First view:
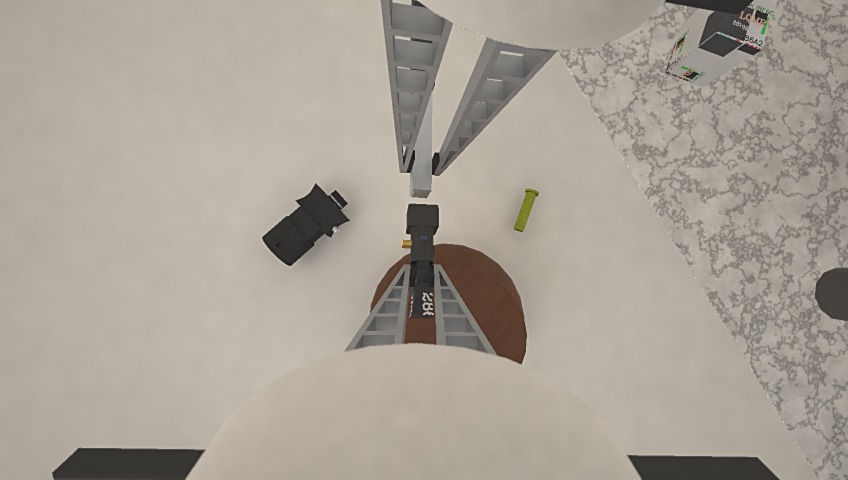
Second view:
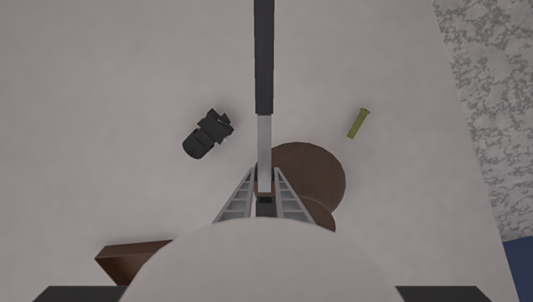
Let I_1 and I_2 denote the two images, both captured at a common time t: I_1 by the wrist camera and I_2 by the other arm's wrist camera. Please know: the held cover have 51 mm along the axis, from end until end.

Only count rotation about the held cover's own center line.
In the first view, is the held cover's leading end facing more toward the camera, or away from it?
Away
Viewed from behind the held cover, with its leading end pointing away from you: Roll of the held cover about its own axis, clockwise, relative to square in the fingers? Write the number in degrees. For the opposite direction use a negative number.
6
